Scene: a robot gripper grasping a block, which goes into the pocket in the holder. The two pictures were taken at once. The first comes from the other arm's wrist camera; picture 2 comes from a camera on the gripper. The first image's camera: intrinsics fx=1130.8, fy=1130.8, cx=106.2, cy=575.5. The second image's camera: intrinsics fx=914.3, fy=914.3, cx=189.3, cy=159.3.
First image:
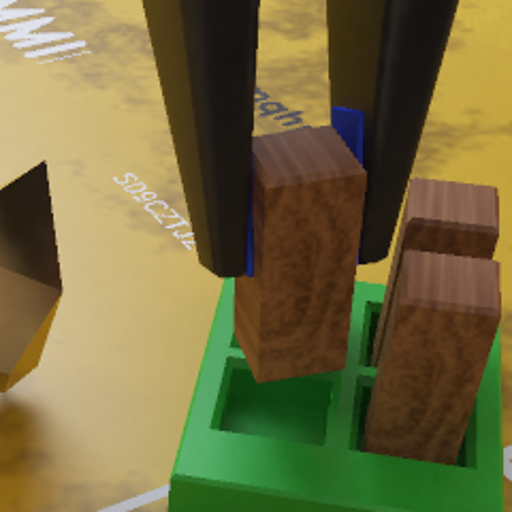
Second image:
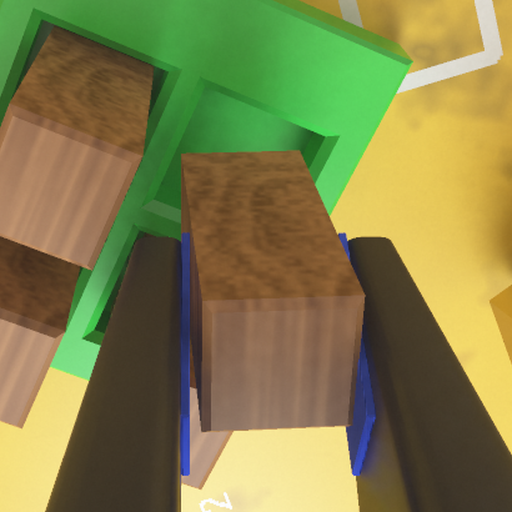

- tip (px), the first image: [287, 353]
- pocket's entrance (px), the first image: [277, 399]
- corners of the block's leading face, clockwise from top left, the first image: [238, 337], [313, 325], [338, 370], [260, 383]
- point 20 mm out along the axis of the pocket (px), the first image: [290, 320]
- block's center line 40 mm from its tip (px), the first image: [300, 168]
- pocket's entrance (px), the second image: [238, 172]
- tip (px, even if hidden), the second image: [238, 202]
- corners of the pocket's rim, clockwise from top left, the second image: [205, 89], [327, 140], [270, 249], [153, 203]
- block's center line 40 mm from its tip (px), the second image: [277, 354]
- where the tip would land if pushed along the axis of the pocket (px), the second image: [235, 173]
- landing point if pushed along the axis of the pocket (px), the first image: [280, 398]
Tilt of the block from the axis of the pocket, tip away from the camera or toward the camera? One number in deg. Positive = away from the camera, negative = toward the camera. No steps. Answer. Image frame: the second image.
-2.0
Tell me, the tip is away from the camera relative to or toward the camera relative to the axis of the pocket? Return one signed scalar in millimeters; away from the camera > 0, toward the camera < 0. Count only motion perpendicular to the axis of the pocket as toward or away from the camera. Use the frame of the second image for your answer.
0.2
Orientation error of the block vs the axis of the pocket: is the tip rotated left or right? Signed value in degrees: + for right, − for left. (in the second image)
-3.5
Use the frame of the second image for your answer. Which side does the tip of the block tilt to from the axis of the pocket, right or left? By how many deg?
left, 3.5°
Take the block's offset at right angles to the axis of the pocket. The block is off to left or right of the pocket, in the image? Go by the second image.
Left
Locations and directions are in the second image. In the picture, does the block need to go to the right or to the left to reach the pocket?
It needs to go to the right.
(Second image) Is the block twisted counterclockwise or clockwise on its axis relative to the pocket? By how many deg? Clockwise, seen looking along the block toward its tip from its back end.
counterclockwise, 23.3°
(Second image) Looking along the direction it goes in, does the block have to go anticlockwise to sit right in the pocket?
No
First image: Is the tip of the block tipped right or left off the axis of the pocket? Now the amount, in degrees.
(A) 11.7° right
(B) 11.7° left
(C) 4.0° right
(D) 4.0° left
C
